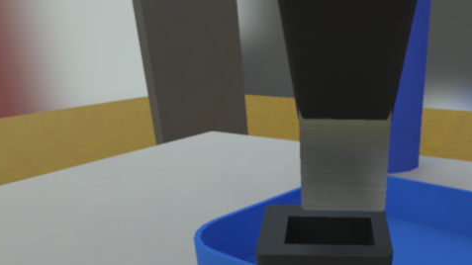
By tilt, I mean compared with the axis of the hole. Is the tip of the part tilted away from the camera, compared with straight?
No
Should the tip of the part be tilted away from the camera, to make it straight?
Yes
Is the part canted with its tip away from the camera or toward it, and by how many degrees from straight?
Tip toward the camera, 2°
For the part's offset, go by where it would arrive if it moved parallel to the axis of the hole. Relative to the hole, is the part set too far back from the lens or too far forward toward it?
Too far forward toward the lens, 0.8 mm.
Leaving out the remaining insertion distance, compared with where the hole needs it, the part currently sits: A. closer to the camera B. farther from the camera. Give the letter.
A
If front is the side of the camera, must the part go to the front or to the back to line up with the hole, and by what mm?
To the back, 0.8 mm.
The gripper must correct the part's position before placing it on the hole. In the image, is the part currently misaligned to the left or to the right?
To the right
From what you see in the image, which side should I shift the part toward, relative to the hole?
The left
